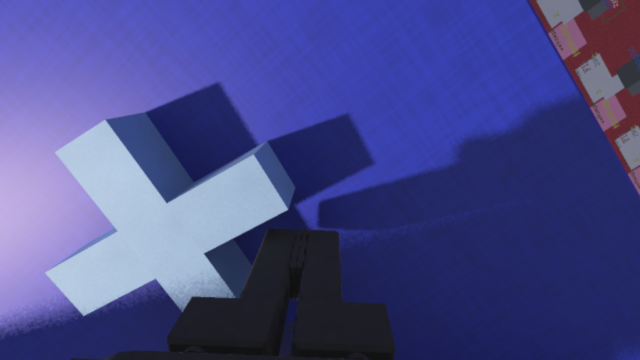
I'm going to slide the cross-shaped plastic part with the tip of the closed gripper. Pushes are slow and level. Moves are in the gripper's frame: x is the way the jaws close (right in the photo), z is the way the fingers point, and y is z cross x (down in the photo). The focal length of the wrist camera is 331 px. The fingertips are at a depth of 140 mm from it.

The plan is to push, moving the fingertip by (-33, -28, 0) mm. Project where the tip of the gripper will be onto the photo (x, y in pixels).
(220, 177)

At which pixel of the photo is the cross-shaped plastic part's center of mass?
(175, 228)

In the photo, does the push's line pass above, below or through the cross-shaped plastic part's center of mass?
Above it

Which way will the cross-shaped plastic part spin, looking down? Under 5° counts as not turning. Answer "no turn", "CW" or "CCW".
CCW

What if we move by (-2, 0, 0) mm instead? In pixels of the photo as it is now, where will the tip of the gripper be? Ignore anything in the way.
(298, 242)

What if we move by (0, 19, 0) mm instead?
(302, 281)

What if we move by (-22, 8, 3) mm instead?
(252, 254)

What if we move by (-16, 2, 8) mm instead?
(269, 236)
